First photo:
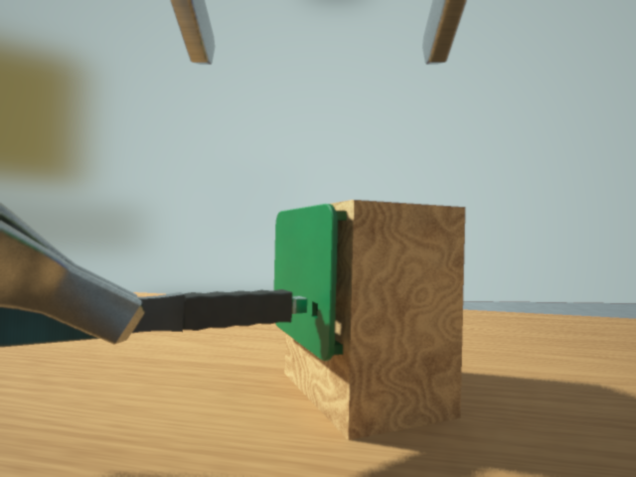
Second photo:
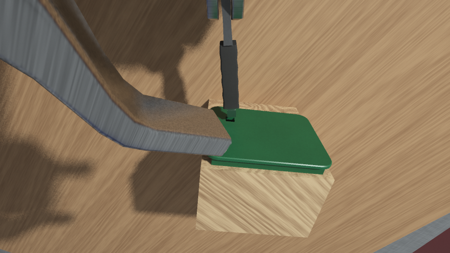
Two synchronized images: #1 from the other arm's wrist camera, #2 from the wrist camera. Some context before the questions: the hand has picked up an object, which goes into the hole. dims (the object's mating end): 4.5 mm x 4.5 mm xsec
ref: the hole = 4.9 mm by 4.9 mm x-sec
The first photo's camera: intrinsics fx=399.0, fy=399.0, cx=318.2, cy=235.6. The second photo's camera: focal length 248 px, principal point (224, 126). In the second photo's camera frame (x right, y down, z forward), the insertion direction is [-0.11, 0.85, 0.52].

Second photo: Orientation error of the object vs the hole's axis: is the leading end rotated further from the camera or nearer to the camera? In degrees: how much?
further, 2°
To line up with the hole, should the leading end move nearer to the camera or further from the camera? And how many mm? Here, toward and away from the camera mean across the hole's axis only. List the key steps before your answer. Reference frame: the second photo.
The second photo: leading end at (231, 115), hole at (230, 119)
The first photo: leading end at (303, 304), hole at (314, 310)
Let g be the gap along the axis, d the offset away from the second photo's camera, and s the offset to the right in the second photo
s ≈ 0.5 mm
In the second photo it looks 2.3 mm out along the axis: 0.87 g + 0.49 d = 2.3
In the first photo it looks -1.9 mm across the axis (down is positive): 0.96 d - 0.29 s = -1.9
Solving: g = 3.7 mm, d = -1.8 mm
Answer: further, 1.8 mm
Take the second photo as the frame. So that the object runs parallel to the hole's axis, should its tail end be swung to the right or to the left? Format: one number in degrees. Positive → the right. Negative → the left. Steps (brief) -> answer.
Leading end at (231, 115)
50 mm back along its center line: (226, 12)
If it were straight, that would be at (246, 12)
The difference has a component of 20.0 px to the left
At about 2.37 px/mm, that's 20.0 / 2.37 = 8.4 mm
Its tail end leans asin(8.4 / 50) = 10° that way, so its leading end points to the right
Answer: +10
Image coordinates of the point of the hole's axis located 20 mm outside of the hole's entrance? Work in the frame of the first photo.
(252, 313)
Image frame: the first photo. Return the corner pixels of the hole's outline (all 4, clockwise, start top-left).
(312, 301), (317, 303), (317, 319), (311, 316)
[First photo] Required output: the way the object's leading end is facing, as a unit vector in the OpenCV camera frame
[0.84, 0.04, 0.54]
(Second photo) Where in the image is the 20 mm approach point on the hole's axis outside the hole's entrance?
(235, 84)
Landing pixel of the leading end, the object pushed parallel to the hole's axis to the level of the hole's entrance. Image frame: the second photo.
(230, 121)
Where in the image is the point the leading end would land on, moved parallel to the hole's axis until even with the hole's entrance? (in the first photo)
(314, 303)
